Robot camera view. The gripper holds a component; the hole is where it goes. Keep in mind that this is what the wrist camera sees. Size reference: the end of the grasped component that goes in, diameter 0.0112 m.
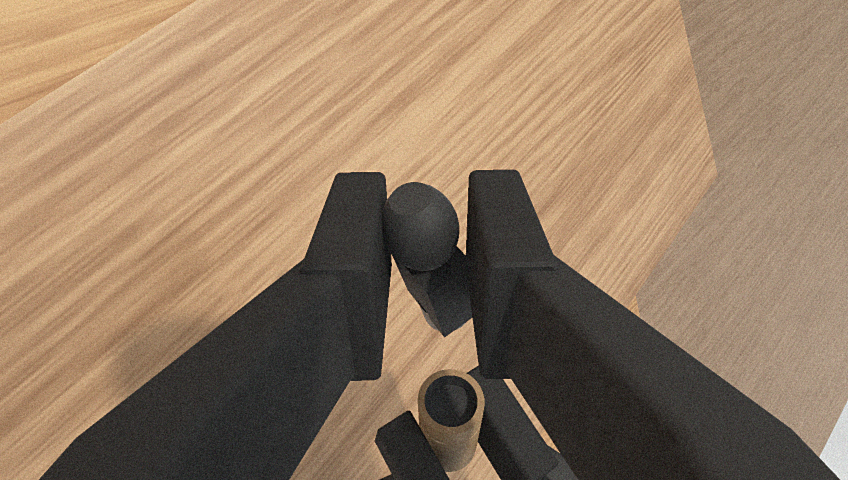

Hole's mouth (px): (450, 400)
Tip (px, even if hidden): (447, 310)
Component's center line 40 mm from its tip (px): (410, 198)
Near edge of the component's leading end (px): (447, 331)
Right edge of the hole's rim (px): (477, 402)
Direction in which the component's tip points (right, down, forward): [0.19, 0.58, 0.79]
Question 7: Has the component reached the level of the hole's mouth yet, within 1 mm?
No
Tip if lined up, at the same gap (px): (453, 366)
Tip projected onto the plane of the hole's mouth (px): (446, 347)
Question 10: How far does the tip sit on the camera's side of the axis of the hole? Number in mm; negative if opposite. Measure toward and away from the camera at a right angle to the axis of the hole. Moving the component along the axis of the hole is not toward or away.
-14.1
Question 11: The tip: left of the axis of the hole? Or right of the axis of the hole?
Left
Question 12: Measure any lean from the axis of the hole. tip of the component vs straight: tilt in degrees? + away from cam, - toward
+7°
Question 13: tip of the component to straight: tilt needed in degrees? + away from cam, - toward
-7°
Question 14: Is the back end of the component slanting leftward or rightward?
It slants leftward.
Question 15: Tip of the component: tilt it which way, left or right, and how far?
10° to the left
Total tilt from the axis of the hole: 12°
